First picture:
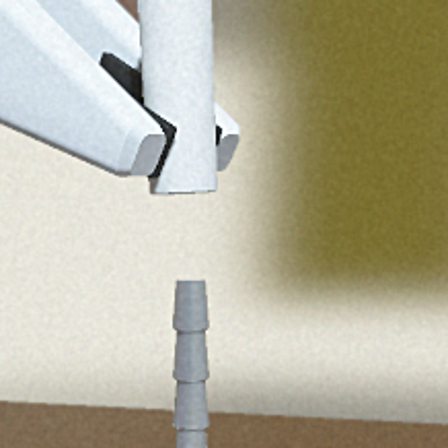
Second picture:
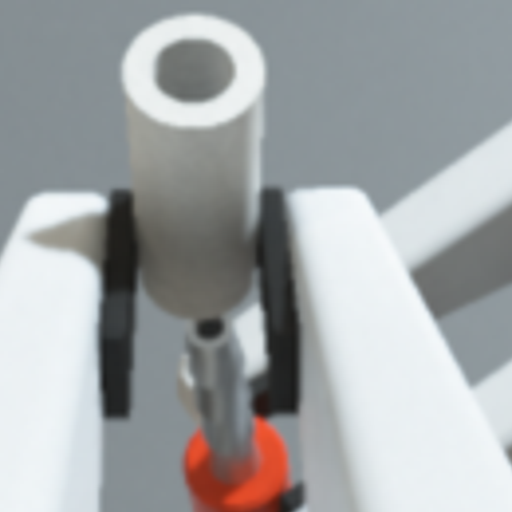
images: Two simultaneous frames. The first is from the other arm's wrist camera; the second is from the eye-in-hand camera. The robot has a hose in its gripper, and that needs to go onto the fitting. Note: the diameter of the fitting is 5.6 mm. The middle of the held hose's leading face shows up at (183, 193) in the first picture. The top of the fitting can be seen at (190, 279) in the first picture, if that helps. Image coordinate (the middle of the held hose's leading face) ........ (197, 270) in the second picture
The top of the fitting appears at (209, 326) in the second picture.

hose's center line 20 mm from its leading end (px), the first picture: (176, 32)
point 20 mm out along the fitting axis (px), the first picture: (190, 129)
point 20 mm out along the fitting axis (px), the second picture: (186, 205)
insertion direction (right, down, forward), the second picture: [0.09, 0.57, 0.82]
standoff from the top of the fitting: 12 mm
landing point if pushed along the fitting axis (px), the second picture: (210, 338)
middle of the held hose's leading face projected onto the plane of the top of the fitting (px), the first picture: (184, 279)
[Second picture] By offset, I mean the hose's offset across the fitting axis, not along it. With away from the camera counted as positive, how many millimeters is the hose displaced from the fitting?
-1 mm
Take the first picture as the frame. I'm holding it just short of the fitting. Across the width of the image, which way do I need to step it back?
To the right.
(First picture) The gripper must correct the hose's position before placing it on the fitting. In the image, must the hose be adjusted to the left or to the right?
To the right
